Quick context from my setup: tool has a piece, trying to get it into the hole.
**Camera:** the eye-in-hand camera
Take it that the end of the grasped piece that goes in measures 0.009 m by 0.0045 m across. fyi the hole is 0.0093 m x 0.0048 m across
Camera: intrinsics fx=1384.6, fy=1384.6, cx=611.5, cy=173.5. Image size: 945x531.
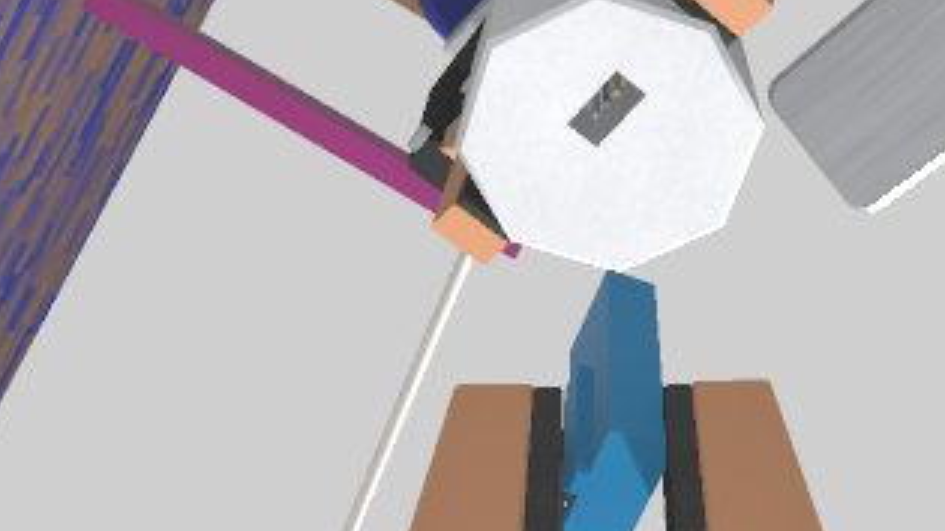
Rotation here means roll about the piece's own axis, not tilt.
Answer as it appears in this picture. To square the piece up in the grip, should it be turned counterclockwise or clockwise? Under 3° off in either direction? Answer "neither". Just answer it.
counterclockwise
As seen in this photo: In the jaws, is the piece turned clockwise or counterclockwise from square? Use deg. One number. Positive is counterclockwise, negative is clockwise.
-22
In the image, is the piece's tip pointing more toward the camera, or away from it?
away
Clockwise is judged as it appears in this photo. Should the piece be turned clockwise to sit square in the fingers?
no
